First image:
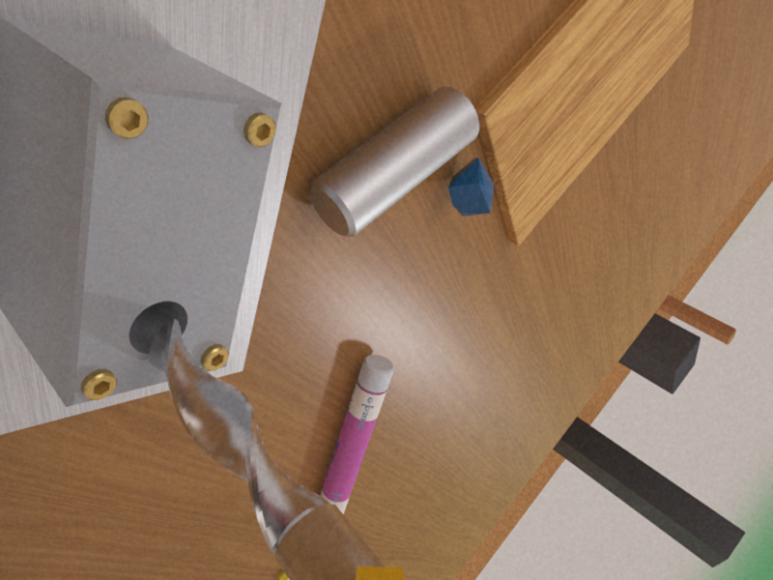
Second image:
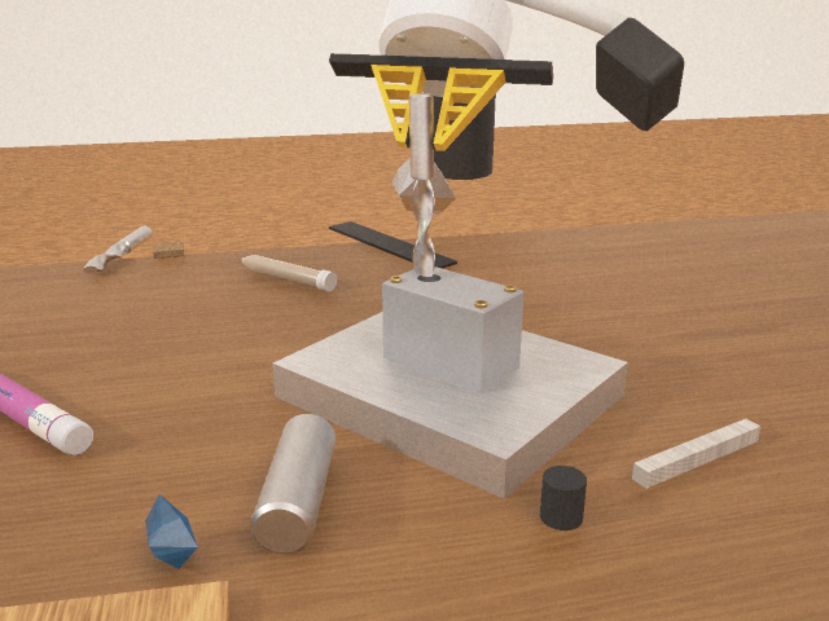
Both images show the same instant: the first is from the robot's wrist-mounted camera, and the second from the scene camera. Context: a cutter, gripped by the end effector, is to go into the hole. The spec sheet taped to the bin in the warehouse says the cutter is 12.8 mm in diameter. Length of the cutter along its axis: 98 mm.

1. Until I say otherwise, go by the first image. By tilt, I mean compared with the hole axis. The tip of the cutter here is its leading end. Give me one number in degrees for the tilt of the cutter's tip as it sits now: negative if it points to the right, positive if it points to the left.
-4°

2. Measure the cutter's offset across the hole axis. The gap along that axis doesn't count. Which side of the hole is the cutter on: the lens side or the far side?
the far side
